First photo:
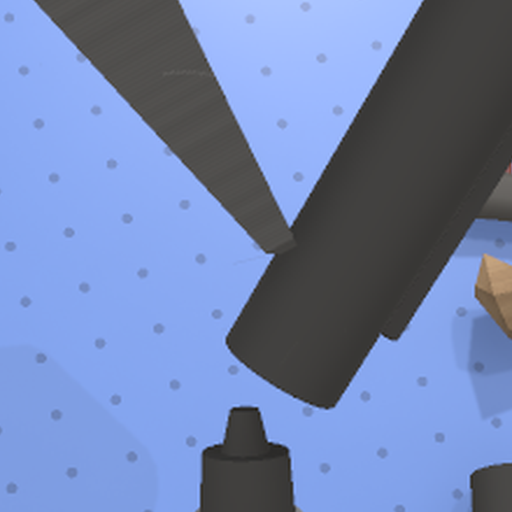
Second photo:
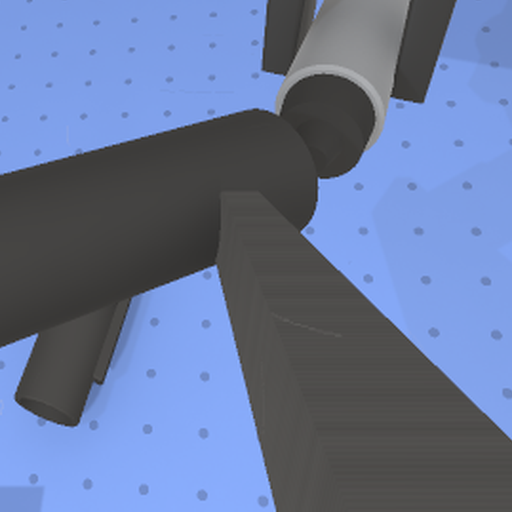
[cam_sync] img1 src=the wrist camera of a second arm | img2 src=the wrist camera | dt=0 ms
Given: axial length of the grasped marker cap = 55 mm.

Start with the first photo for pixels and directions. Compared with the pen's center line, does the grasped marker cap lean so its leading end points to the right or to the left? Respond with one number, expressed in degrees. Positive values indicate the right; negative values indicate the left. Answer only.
-32
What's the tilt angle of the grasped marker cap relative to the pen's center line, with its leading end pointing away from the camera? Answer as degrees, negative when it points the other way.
4
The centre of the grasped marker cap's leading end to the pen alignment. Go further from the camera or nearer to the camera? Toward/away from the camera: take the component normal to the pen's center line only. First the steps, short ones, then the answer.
The first photo: leading end at (279, 373), pen at (244, 409)
The second photo: leading end at (267, 172), pen at (311, 160)
Let g be the gap along the axis, d the offset away from the first photo's camera, and s the offset to the right in the first photo
s ≈ 4.7 mm
In the first photo it looks 4.4 mm out along the axis: 0.98 g + 0.2 d = 4.4
In the second photo it looks 3.4 mm out along the axis: 0.5 g + 0.86 d + 0.14 s = 3.4
Solving: g = 4.4 mm, d = 0.7 mm
So: Nearer
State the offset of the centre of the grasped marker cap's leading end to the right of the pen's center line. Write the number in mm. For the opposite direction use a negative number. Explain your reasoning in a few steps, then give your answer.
Leading end at (279, 373), pen at (244, 409)
Gap along the axis ≈ 4.4 mm
Pushed straight on, it lands at (280, 407)
Its miss has a component of 35.9 px to the right
Scale that way ≈ 7.65 px/mm
Offset = 35.9 / 7.65 = 4.7 mm
So: 4.7
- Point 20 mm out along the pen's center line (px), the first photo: (240, 251)
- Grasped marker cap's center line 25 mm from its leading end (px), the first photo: (384, 202)
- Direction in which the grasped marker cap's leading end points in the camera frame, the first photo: [-0.51, 0.79, 0.34]
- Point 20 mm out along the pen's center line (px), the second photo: (280, 244)
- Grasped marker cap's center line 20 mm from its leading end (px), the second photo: (146, 211)
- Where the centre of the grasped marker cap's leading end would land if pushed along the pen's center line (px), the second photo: (274, 156)
